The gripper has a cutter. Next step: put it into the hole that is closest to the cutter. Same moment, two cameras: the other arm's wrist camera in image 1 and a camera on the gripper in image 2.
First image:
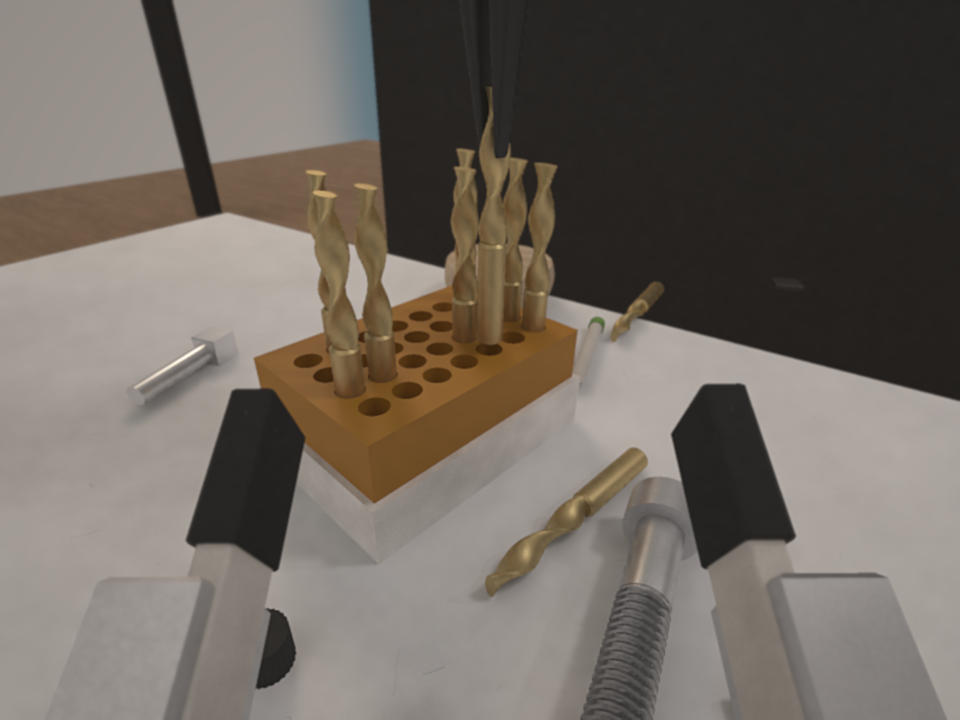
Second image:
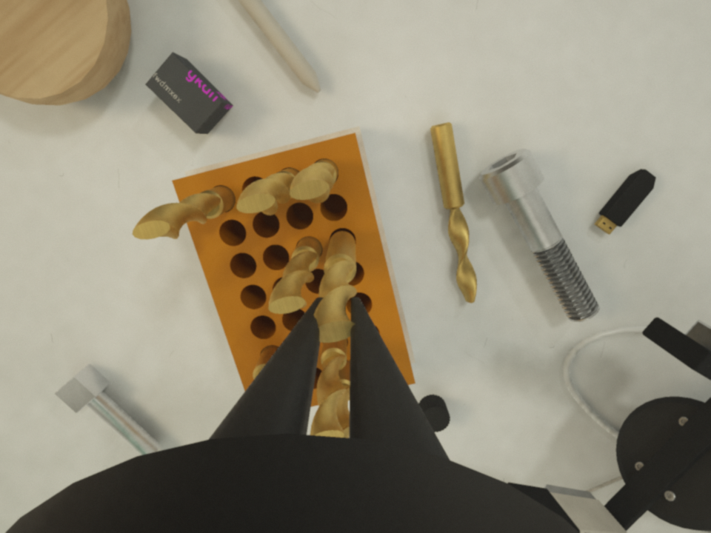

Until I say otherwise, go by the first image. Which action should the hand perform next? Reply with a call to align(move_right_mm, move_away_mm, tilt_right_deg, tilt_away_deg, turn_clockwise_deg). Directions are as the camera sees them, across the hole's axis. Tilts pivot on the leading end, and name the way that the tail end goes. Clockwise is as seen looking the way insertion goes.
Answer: align(0.1, 0.0, 0, 0, 0)
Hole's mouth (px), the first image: (489, 349)
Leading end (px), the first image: (489, 340)
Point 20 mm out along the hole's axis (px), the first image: (490, 312)
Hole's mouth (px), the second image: (342, 241)
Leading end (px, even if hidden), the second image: (342, 243)
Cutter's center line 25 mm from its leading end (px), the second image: (341, 255)
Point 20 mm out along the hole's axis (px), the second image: (341, 250)
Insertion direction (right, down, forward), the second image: [0.00, -0.26, 0.97]
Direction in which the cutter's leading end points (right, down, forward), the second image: [0.00, -0.26, 0.97]
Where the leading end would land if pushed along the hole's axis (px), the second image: (342, 241)
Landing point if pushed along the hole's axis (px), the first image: (489, 349)
